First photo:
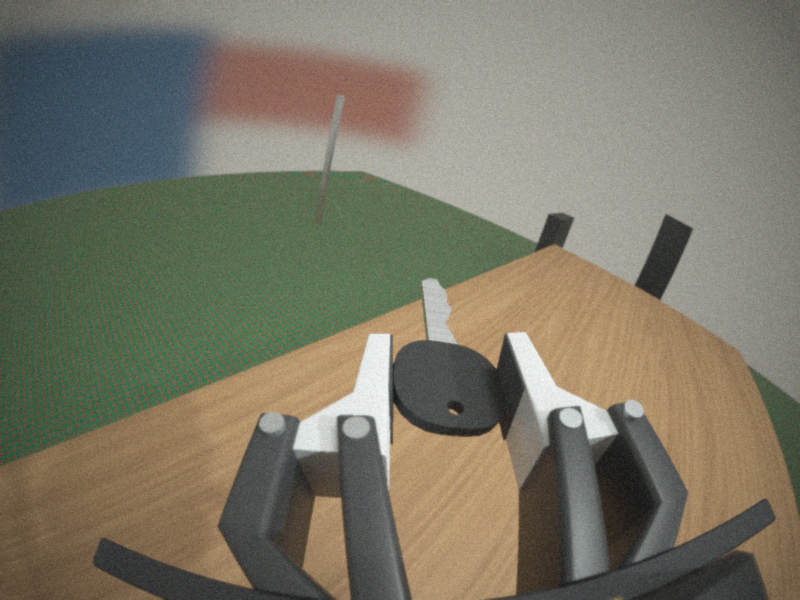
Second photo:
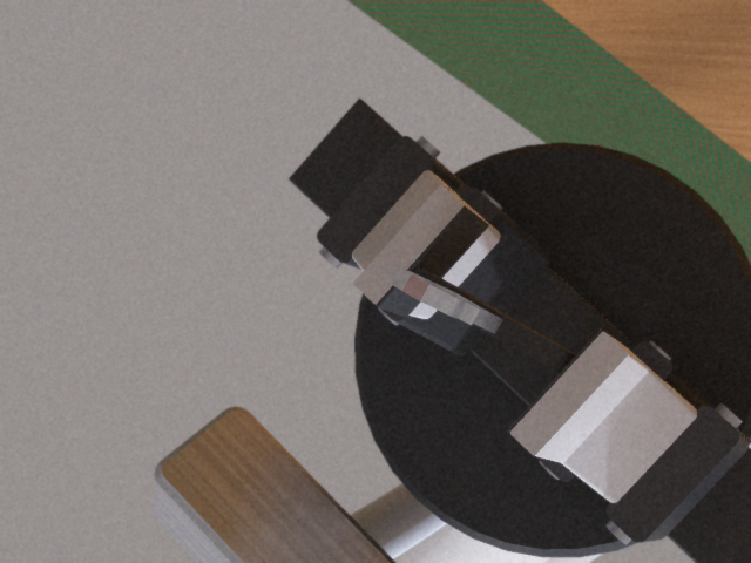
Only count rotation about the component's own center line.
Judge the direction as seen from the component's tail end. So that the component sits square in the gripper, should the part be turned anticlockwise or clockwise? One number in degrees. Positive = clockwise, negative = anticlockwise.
-13
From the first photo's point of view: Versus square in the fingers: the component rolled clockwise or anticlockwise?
clockwise
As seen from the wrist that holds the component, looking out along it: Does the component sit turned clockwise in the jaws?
yes
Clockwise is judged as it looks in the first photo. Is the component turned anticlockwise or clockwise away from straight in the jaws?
clockwise
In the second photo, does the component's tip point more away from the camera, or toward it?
toward
